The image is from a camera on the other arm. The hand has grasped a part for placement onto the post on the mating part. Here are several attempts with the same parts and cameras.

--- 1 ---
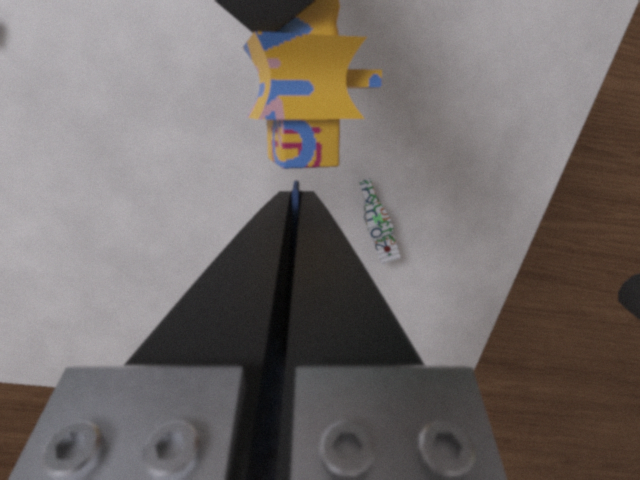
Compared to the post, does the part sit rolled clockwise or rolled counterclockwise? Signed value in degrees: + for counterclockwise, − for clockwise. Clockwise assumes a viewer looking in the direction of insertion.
15.4

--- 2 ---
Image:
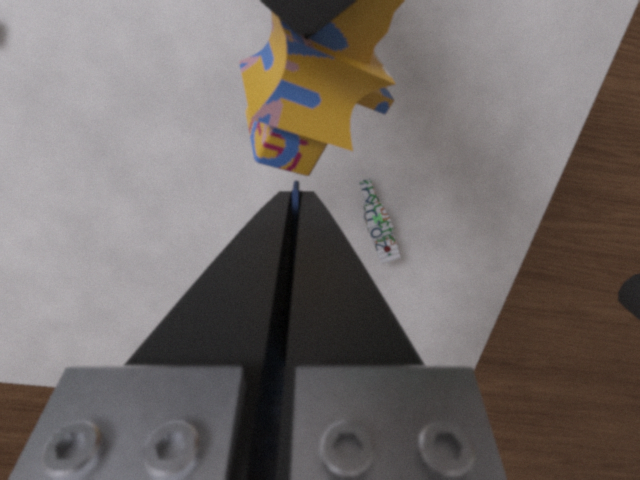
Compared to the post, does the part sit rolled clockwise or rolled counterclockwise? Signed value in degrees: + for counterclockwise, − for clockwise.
18.2

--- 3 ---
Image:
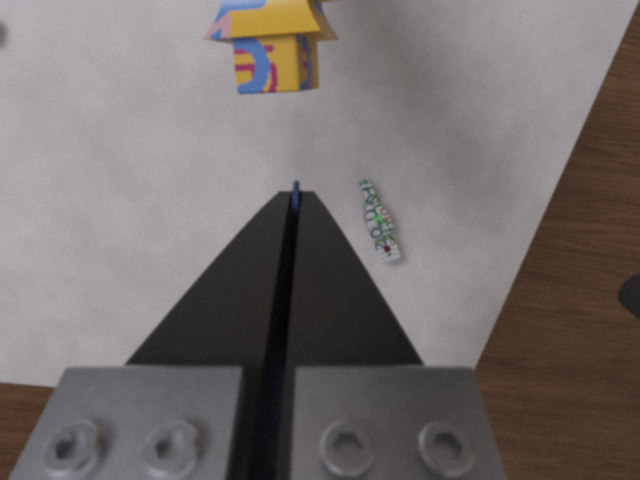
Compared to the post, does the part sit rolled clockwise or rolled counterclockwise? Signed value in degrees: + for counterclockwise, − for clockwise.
-11.2

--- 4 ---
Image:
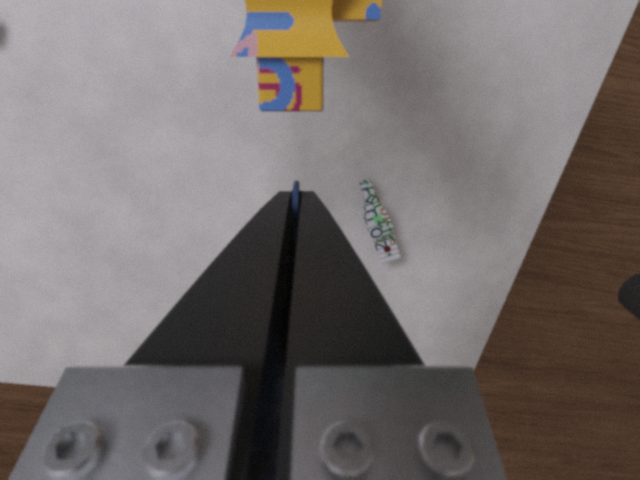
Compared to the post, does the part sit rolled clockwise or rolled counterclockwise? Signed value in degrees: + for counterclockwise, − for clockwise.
0.0
